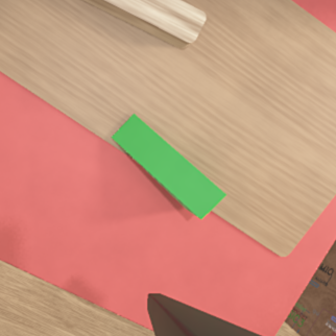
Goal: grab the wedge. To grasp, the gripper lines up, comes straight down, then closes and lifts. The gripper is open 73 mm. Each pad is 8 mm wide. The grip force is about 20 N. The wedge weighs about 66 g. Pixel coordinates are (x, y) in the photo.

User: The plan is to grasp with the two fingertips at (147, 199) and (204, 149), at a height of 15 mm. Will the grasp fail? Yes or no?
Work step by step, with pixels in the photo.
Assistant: Way in: clear.
The fingers overlap it by 12 mm from their tips.
Width at the pads: 32 mm
Once gripped, the pads press on it head-on.
Weight: about 66 g
Center of mass: (175, 174), 2 mm horizontally from the middle of where it's gripped
The pads can hold that.
Answer: No
